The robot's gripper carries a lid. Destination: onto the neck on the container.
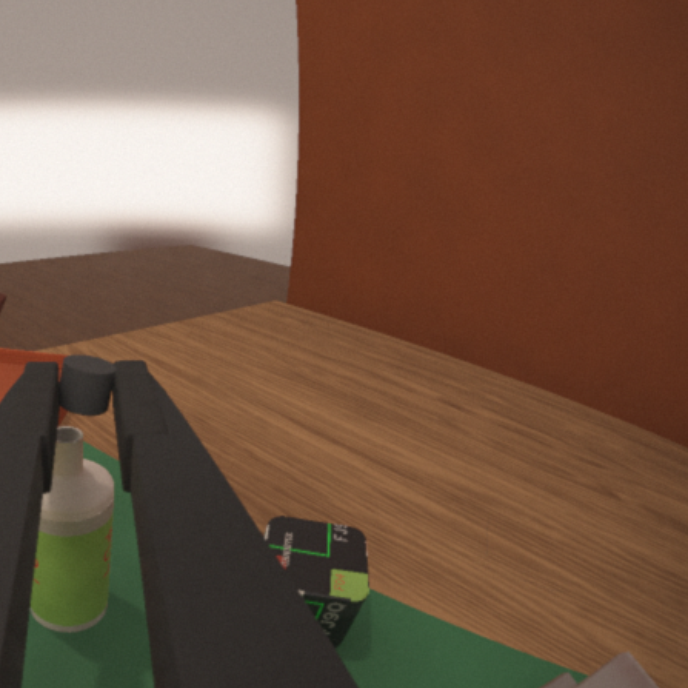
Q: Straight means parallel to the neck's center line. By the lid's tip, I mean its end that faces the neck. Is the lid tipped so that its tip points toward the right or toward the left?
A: Its tip points toward the left.

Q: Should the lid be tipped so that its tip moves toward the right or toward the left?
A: Its tip should move toward the right.

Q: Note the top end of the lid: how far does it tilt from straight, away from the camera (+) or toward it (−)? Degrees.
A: 4°

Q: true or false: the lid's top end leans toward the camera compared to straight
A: false

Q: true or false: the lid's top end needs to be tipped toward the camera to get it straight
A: true

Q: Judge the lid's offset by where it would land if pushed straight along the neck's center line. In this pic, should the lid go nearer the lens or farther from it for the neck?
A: Farther

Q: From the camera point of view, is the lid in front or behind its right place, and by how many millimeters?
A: In front, 3 mm

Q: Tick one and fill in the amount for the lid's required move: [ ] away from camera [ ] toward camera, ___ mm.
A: Away from camera, 3 mm

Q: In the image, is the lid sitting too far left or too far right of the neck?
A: Right

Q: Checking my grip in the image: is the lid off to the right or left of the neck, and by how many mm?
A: Right, 5 mm

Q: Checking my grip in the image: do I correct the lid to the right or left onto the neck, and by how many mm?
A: Left, 5 mm
